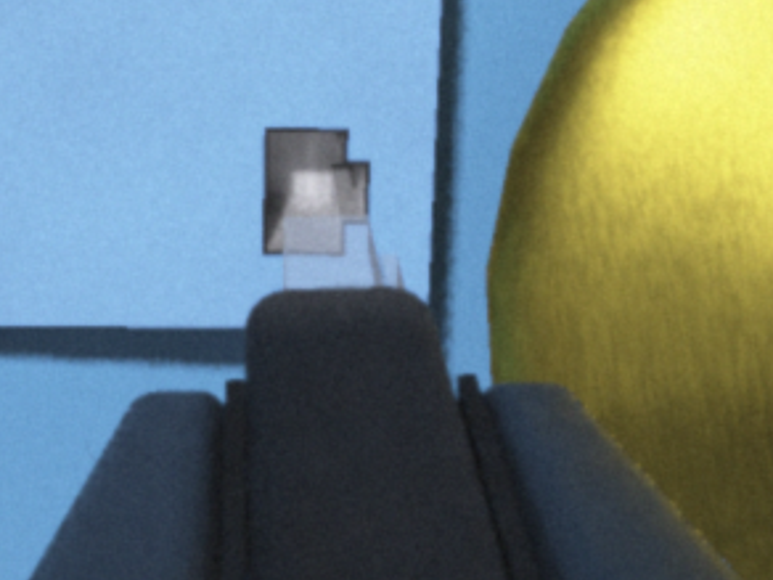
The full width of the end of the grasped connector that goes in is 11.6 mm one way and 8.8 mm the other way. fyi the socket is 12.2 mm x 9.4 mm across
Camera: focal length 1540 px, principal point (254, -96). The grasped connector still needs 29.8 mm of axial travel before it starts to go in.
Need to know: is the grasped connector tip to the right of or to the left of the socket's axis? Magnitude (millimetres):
Right, 0.8 mm
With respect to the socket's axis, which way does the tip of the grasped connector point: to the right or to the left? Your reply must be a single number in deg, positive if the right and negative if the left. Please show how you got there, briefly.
Tip at (326, 284)
30 mm back along its center line: (356, 507)
If it were straight, that would be at (356, 507)
The difference has a component of 0.0 px to the left
At about 16.99 px/mm, that's 0.0 / 16.99 = 0.0 mm
Its tail end leans asin(0.0 / 30) = 0° that way
Answer: 0
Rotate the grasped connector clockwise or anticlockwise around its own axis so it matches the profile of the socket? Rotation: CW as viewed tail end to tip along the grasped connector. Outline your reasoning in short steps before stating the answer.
Across its tip, its midline runs from (269, 286) to (382, 283)
Matched to the socket, that would run from (269, 284) to (382, 285)
So it's rolled about 2° anticlockwise
Answer: Clockwise
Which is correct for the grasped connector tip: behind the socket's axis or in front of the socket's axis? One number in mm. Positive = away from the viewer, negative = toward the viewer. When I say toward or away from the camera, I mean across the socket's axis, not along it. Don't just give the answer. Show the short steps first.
Tip at (326, 284), socket at (305, 192)
Gap along the axis ≈ 29.8 mm
Pushed straight in, it lands at (307, 150)
Its miss has a component of 40.7 px toward the viewer
Scale that way ≈ 9.74 px/mm
Offset = 40.7 / 9.74 = 4.2 mm
Answer: -4.2
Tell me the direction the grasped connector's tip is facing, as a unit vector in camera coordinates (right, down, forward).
[-0.01, -0.19, 0.98]
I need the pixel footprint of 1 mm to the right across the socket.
10.3
